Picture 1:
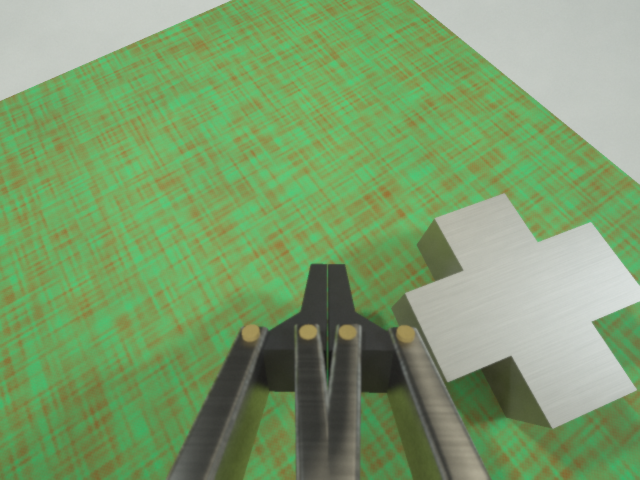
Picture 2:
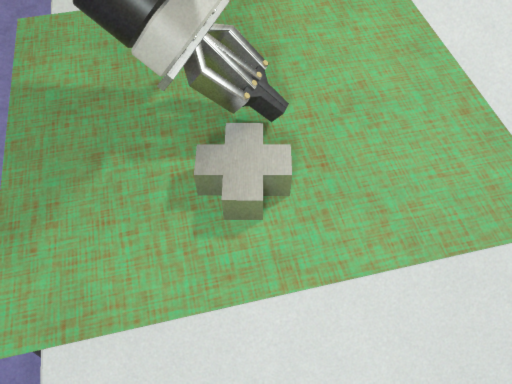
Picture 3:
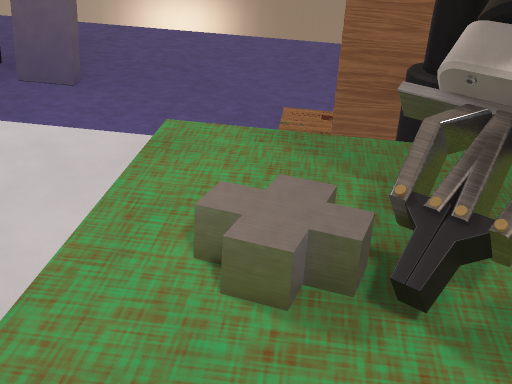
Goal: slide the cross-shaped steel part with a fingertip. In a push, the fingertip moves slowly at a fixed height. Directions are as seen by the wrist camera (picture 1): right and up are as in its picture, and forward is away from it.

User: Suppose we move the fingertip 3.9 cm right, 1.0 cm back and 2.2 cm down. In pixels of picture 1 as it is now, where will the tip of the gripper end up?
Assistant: [443, 354]

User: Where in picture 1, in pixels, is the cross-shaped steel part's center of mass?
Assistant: [505, 303]

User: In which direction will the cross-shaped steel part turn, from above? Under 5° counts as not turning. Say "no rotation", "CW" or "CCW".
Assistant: CCW

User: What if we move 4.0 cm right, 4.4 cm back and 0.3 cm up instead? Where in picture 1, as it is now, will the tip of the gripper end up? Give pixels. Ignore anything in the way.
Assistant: [503, 295]
